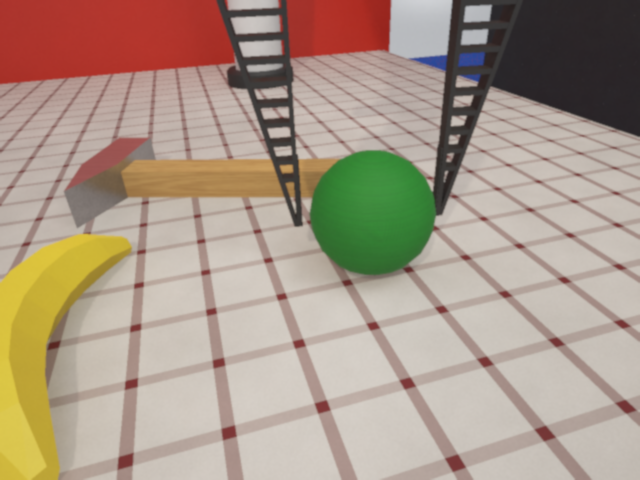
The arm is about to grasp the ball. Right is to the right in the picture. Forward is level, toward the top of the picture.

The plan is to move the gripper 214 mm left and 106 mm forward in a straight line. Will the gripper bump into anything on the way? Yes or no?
Yes
